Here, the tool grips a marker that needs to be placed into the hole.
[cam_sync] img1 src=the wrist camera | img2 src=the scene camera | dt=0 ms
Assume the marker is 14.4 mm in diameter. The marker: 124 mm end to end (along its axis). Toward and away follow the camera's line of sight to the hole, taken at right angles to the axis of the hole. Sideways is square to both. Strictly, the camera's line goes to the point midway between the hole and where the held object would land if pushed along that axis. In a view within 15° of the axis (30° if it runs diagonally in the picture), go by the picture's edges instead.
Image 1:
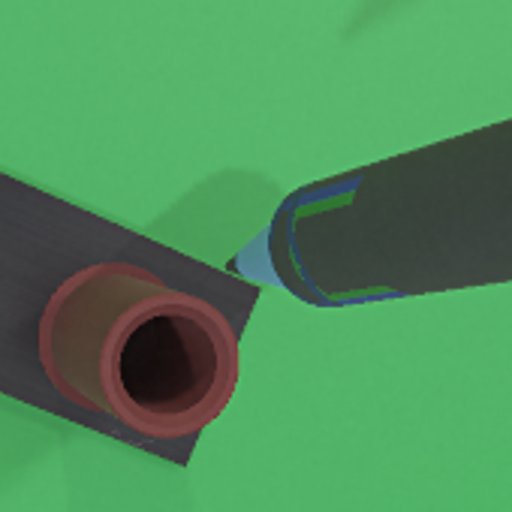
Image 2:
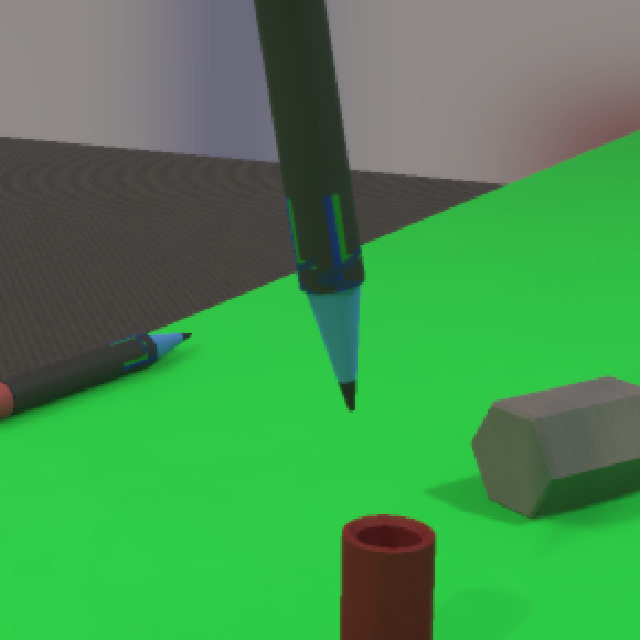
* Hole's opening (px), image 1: (171, 365)
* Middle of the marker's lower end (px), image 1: (230, 266)
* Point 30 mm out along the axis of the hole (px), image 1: (228, 393)
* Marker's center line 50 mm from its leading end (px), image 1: (409, 224)
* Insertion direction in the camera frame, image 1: [-0.32, 0.00, 0.95]
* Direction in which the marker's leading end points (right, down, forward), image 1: [-0.39, 0.15, 0.91]
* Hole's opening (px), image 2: (388, 531)
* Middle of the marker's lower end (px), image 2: (351, 410)
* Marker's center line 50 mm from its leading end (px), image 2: (318, 193)
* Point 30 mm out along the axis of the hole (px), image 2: (391, 410)
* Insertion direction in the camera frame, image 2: [0.02, 0.97, 0.25]
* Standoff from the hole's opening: 34.8 mm
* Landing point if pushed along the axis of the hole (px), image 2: (348, 555)
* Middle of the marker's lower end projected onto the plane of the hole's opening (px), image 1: (163, 251)
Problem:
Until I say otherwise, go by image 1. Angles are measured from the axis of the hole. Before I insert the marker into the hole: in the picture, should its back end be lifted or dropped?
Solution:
Dropped
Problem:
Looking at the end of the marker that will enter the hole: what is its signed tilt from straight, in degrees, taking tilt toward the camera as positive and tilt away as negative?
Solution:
2°
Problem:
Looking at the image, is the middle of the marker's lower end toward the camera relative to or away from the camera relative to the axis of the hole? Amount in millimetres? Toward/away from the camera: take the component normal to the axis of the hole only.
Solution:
Toward, 7.2 mm
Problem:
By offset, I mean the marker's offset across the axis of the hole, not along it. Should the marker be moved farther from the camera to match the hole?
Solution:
Yes
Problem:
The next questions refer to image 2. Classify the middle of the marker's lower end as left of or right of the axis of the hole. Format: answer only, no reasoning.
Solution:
Left
